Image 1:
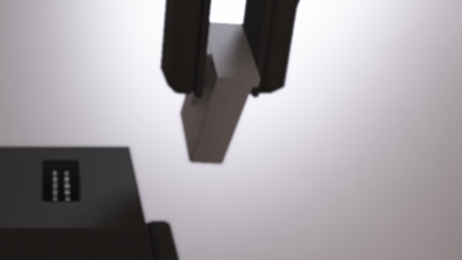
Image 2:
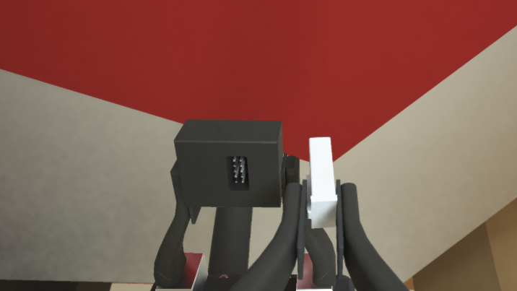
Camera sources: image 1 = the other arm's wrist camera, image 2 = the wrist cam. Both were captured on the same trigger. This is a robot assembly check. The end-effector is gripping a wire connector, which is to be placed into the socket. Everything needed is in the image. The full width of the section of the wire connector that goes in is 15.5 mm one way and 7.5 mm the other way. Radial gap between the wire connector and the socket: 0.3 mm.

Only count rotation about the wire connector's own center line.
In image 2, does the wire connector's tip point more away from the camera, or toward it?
Away

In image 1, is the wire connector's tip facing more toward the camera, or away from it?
Away
